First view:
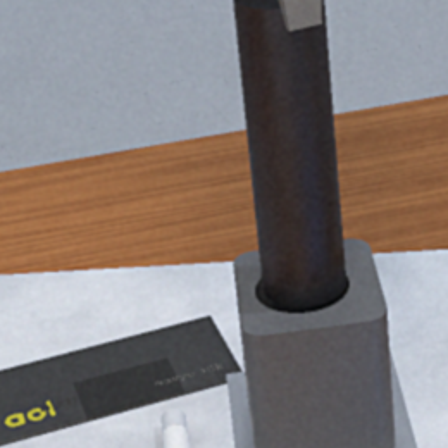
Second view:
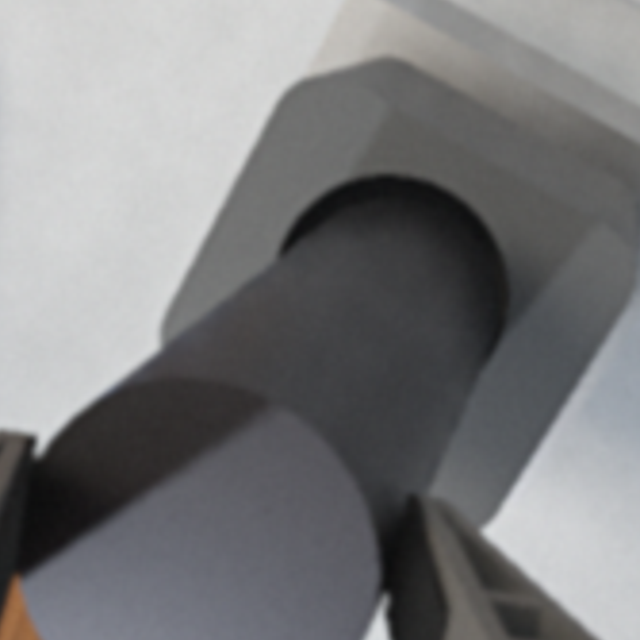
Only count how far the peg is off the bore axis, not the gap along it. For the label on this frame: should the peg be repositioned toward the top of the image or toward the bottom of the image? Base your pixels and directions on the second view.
Top
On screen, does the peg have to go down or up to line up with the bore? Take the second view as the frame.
Up
